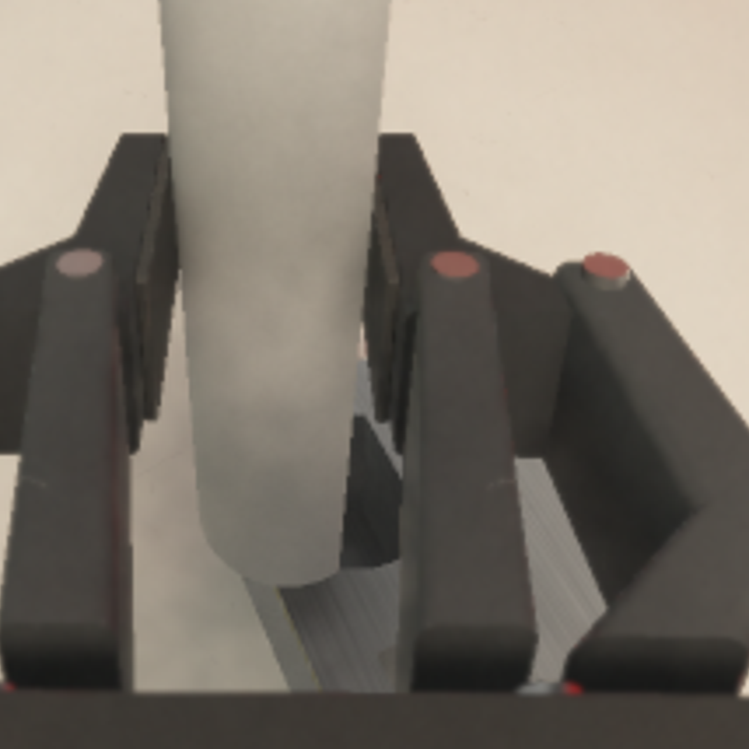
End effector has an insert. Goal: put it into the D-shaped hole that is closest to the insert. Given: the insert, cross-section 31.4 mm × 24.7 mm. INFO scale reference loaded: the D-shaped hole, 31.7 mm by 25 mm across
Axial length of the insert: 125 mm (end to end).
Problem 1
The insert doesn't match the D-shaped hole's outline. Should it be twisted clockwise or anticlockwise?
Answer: anticlockwise
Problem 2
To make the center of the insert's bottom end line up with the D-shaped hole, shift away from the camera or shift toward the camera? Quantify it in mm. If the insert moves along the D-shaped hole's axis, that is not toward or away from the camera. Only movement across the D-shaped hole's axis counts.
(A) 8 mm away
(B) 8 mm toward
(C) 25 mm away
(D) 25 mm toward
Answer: A
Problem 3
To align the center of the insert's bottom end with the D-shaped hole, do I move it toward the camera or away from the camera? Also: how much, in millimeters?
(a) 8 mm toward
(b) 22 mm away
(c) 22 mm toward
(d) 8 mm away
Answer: d
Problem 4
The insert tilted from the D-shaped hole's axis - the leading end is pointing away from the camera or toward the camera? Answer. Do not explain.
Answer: Toward
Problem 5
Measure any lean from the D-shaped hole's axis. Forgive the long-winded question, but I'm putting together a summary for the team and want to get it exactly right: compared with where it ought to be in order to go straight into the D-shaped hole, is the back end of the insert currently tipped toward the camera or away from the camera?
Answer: Away
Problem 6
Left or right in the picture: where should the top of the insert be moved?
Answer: Left
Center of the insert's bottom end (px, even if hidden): (285, 508)
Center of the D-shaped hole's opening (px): (354, 487)
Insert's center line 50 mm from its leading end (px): (289, 321)
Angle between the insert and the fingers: 79 degrees
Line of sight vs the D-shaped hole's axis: 25 degrees
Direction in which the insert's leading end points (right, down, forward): [0.00, 0.76, 0.65]
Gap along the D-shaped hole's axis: 10 mm
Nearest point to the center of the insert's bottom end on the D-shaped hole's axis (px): (354, 464)
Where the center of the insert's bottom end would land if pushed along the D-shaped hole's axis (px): (287, 529)
